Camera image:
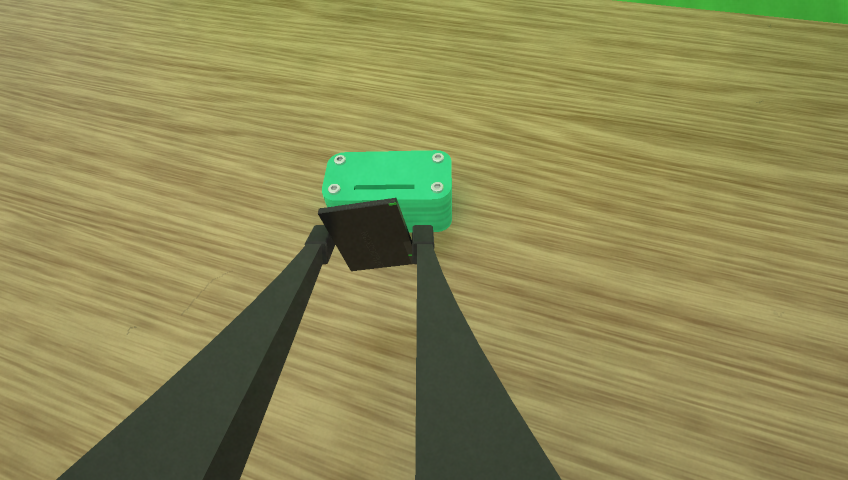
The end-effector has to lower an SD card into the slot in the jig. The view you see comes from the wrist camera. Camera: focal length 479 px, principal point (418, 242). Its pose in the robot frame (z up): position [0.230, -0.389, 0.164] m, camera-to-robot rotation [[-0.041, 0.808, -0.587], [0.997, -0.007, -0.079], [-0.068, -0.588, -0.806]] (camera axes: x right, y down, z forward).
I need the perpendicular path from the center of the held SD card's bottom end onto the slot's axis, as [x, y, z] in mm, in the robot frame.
[-39.7, -3.9, 0.0]
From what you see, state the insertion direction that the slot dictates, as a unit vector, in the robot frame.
[0.00, 0.00, -1.00]
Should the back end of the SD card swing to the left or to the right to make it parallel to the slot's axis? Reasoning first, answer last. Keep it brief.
Leading end at (384, 265)
30 mm back along its center line: (358, 209)
If it were straight, that would be at (371, 209)
The difference has a component of 13.1 px to the left
At about 3.39 px/mm, that's 13.1 / 3.39 = 3.9 mm
Its back end leans asin(3.9 / 30) = 7° that way, so its leading end points to the right
Answer: Right
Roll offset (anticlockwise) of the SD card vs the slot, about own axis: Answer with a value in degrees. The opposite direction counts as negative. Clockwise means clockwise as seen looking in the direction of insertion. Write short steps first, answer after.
Across its leading end, its midline runs from (351, 269) to (418, 261)
Matched to the slot, that would run from (351, 268) to (418, 262)
So it's rolled about 2° anticlockwise
Answer: 2
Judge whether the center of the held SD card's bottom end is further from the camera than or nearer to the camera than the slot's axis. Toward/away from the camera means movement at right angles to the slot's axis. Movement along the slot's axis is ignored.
Nearer
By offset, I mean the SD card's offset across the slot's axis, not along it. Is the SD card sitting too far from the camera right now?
No
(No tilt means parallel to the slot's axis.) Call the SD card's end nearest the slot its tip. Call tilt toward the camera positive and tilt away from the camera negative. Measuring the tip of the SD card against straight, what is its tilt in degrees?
+2°
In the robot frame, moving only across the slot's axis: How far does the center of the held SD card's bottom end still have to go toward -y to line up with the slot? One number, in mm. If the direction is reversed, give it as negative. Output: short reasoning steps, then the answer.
Move to the right ≈ 5.6 mm, along [-0.24, 0.97, 0.00]
Move further from the camera ≈ 39.5 mm, along [-0.97, -0.24, 0.00]
y: 5.6 × 0.97 + 39.5 × -0.24 = -4.0 mm
Answer: 4.0
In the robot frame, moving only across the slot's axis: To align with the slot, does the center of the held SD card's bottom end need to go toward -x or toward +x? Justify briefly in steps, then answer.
Move to the right ≈ 5.6 mm, along [-0.24, 0.97, 0.00]
Move further from the camera ≈ 39.5 mm, along [-0.97, -0.24, 0.00]
x: 5.6 × -0.24 + 39.5 × -0.97 = -39.7 mm
Answer: -x
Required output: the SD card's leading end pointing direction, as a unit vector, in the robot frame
[0.01, 0.14, -0.99]
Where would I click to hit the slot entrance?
(384, 187)
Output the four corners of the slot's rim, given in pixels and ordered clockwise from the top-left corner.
(354, 185), (414, 184), (414, 188), (353, 189)
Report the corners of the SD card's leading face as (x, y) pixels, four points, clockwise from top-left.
(351, 266), (418, 258), (418, 263), (351, 271)
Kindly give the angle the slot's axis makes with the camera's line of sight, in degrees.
43°
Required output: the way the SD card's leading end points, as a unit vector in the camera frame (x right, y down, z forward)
[0.20, 0.59, 0.78]
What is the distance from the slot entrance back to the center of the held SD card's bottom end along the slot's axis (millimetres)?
3.3 mm
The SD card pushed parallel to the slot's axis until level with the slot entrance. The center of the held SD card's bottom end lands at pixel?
(385, 270)
